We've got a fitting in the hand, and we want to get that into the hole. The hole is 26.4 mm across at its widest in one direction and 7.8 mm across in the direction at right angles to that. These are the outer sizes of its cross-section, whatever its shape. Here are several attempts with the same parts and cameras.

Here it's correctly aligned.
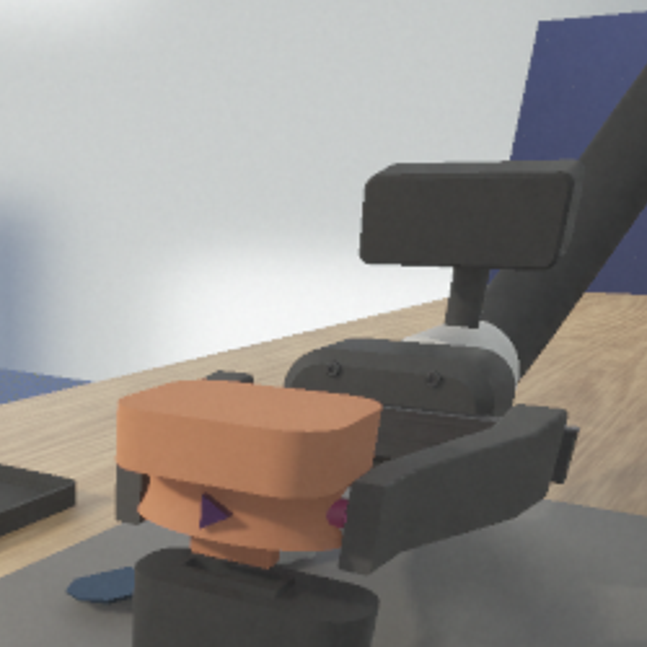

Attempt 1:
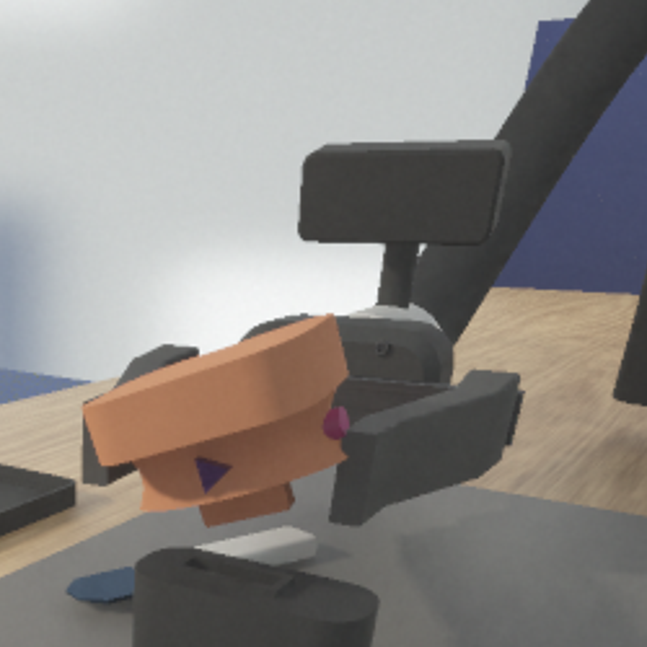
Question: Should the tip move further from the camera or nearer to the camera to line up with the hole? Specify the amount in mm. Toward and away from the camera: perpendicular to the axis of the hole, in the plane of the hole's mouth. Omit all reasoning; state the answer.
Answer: 1 mm further
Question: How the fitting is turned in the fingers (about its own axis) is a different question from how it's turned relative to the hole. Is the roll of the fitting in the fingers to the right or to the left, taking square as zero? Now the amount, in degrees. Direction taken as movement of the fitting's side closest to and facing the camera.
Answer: 0.6° right
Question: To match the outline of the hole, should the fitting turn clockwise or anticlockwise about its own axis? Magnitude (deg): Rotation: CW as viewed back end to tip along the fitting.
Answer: 6.3° clockwise
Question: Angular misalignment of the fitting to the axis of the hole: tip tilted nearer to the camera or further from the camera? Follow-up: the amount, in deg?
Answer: 3.2° nearer
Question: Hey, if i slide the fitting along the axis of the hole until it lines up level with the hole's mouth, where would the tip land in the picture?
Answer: (243, 572)
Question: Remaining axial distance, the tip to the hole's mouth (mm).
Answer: 16 mm

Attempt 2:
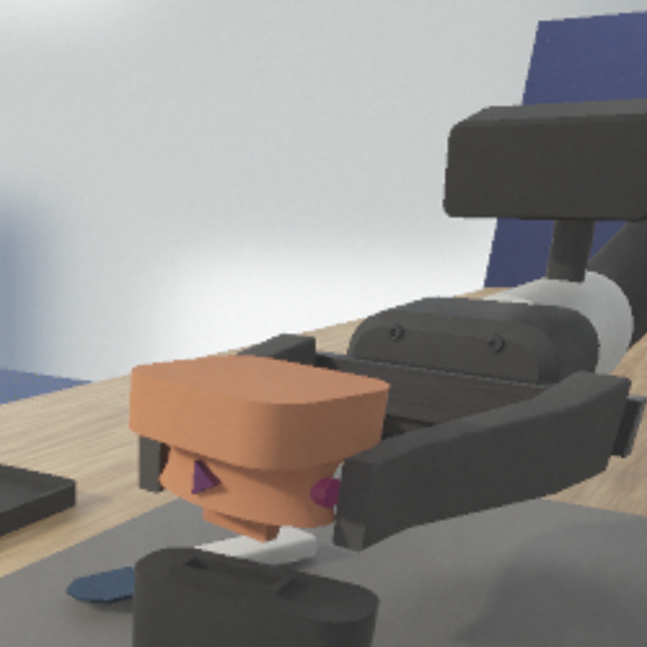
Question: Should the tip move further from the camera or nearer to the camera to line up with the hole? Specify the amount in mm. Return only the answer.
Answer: 10 mm nearer
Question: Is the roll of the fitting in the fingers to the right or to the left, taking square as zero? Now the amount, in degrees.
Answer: 8.5° left
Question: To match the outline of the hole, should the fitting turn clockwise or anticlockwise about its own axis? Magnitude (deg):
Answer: 18.7° anticlockwise
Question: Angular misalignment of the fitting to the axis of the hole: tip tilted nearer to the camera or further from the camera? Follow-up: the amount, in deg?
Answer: 0.5° further
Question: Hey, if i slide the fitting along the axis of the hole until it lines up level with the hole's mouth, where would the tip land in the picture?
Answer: (236, 558)
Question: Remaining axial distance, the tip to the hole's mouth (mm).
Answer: 9 mm

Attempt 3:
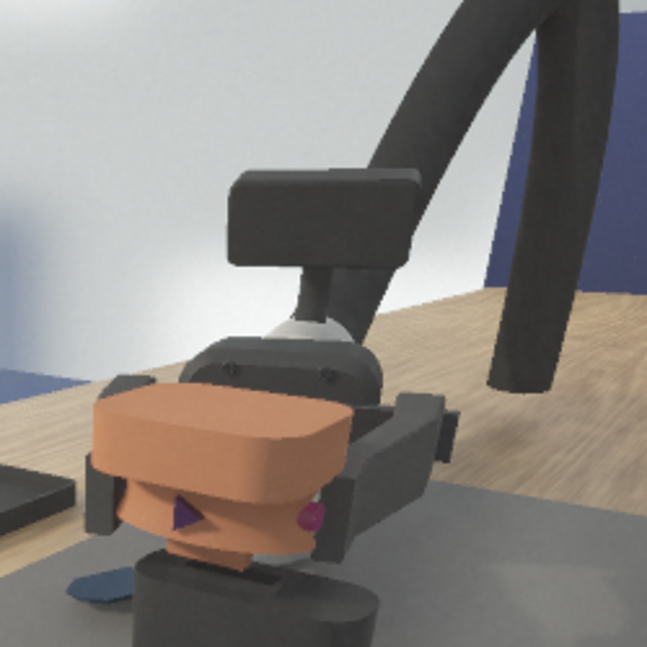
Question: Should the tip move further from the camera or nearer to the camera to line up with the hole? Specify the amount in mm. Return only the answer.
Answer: 3 mm nearer
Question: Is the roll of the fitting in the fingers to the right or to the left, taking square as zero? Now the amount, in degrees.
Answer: 16.4° left
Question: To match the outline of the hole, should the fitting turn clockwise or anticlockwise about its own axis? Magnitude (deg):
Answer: 0.8° anticlockwise
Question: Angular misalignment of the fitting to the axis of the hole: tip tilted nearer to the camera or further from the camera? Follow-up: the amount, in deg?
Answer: 0.6° further
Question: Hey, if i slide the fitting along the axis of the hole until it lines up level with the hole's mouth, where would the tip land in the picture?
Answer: (207, 565)
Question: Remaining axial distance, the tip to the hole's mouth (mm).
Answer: 2 mm

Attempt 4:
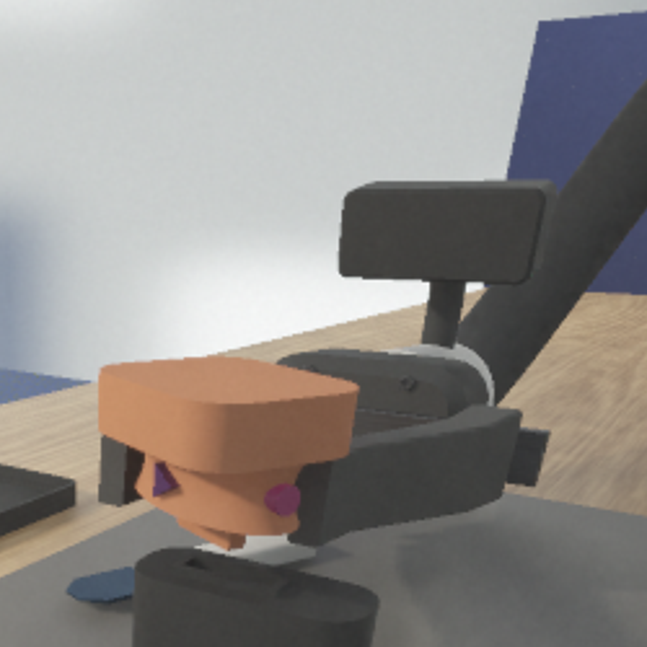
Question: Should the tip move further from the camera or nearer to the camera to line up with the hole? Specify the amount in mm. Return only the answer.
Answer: 2 mm further
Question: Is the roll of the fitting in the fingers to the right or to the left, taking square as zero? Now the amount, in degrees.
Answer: 28.3° left
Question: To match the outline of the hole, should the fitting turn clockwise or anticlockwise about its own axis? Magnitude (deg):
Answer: 28.3° anticlockwise
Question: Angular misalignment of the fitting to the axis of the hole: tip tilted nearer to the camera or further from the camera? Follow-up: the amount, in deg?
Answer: 0.0°
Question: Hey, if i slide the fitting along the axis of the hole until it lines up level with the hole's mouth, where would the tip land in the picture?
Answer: (206, 571)
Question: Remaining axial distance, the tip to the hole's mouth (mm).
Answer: 10 mm

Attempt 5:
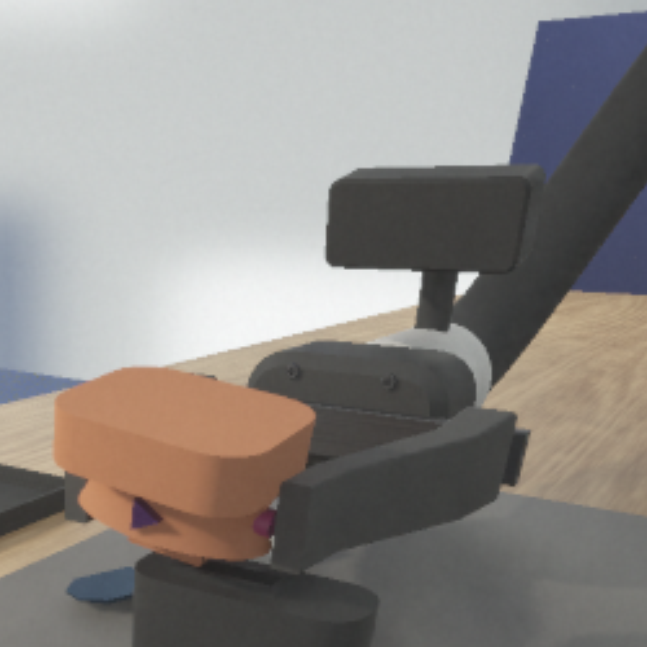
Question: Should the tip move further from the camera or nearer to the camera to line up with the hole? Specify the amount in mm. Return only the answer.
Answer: 5 mm nearer
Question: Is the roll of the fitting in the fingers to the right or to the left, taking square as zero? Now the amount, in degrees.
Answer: 0.3° left
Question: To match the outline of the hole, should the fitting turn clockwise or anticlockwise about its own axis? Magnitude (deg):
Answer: 1.3° anticlockwise
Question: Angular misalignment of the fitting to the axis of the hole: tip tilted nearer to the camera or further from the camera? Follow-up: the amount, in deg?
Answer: 7.8° further
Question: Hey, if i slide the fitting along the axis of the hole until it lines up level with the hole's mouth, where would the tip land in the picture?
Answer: (167, 561)
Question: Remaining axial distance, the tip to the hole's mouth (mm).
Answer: 3 mm

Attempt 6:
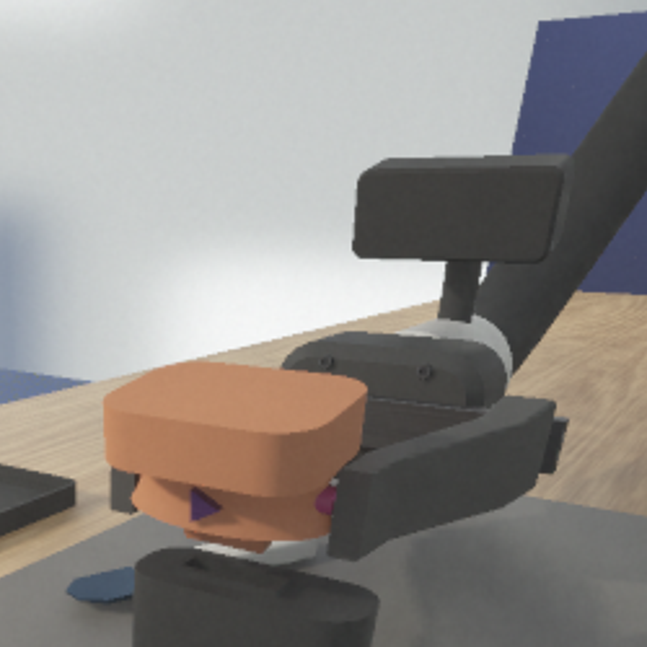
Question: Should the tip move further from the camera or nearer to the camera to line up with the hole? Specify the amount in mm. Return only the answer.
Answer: 6 mm nearer
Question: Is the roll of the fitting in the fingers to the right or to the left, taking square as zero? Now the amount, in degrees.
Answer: 0.0°
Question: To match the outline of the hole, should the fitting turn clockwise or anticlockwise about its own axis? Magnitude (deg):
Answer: 0.0°
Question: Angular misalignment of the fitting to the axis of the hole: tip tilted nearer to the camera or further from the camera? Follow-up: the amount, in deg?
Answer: 6.3° further
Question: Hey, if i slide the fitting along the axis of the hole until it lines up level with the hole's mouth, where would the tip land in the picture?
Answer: (225, 562)
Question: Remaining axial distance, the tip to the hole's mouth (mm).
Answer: 6 mm

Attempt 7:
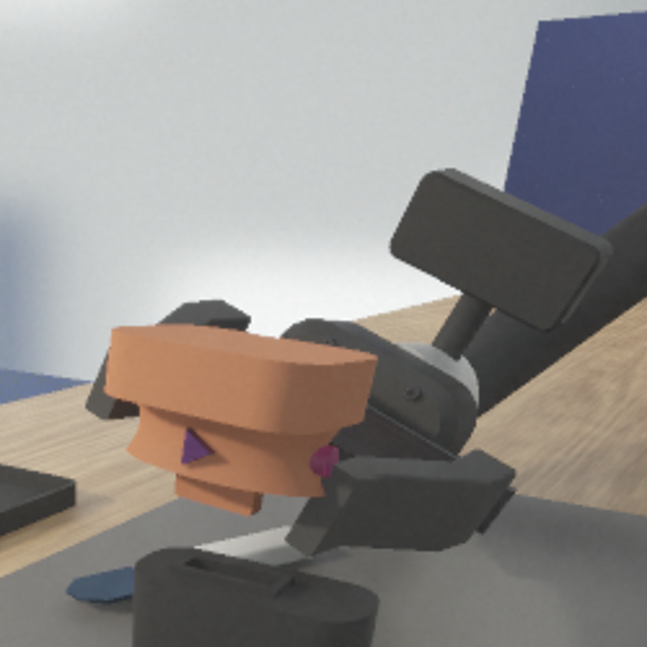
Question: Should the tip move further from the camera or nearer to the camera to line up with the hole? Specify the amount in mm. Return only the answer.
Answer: 3 mm nearer
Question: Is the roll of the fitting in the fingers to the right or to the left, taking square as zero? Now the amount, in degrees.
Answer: 4.3° left
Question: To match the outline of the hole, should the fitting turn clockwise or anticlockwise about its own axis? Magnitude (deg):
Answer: 4.3° anticlockwise
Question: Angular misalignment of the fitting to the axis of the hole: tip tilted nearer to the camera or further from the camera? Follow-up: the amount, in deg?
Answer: 1.9° nearer
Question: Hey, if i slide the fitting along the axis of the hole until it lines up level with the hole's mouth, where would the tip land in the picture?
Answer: (210, 565)
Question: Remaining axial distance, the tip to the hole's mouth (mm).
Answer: 17 mm
